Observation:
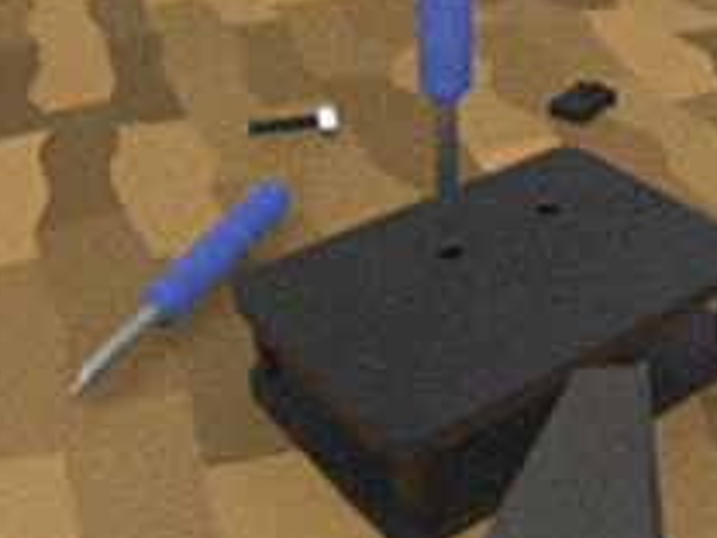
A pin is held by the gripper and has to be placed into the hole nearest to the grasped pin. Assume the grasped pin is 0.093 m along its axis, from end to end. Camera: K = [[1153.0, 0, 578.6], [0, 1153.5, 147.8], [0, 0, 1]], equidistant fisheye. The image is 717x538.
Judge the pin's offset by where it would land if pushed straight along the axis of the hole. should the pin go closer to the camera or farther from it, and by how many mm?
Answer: closer to the camera, 3.3 mm
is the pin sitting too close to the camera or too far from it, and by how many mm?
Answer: too far from the camera, 3.3 mm
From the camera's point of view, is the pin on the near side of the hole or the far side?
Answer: The far side.
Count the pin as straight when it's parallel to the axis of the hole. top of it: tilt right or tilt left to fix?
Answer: left
